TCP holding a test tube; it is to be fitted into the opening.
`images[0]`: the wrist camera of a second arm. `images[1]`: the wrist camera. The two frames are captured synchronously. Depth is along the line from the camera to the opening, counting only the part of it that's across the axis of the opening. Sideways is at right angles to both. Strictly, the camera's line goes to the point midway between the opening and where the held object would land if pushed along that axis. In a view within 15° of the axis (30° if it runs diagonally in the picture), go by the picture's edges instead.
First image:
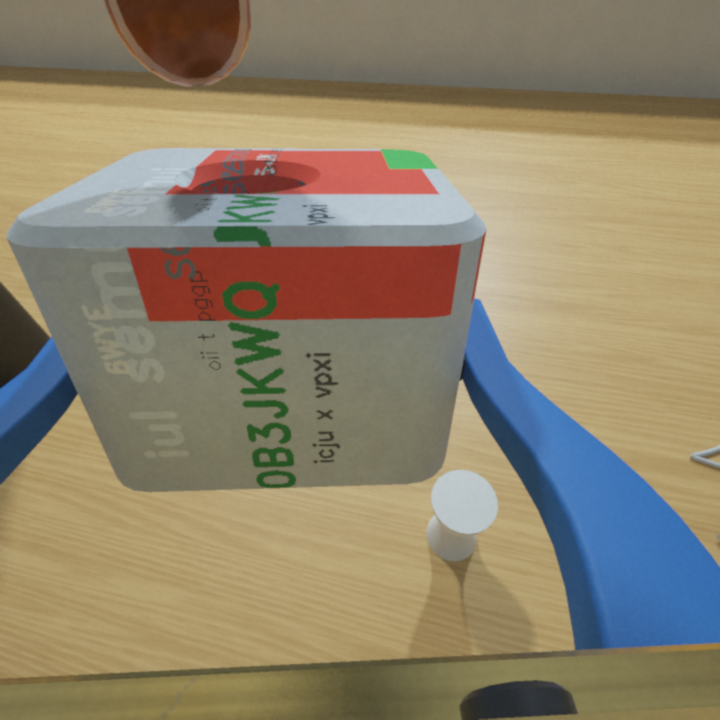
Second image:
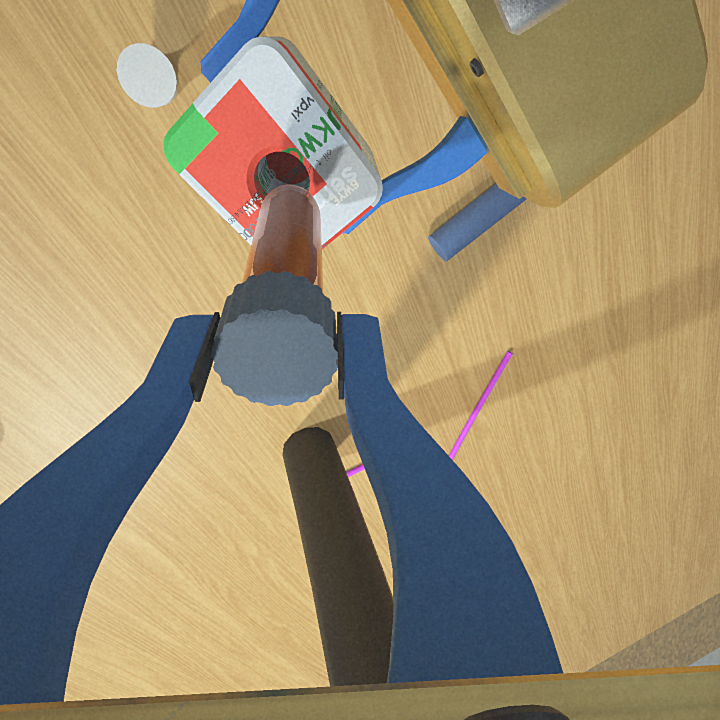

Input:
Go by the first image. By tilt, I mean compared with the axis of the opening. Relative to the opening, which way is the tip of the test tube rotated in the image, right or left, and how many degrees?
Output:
Right, 3 degrees

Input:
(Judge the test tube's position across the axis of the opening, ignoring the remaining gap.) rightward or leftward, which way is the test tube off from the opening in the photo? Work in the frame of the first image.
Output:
leftward

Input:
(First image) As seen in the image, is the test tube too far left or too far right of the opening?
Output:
Too far left
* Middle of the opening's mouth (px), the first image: (249, 174)
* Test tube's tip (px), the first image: (198, 85)
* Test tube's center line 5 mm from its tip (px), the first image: (187, 37)
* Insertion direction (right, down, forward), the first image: [-0.01, 0.82, 0.58]
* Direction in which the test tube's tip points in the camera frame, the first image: [0.05, 0.81, 0.58]
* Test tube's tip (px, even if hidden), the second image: (291, 206)
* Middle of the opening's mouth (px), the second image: (281, 183)
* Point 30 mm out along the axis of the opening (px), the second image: (269, 215)
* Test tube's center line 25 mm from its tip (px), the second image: (287, 243)
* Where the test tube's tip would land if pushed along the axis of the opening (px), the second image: (294, 194)
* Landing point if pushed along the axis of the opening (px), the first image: (213, 175)
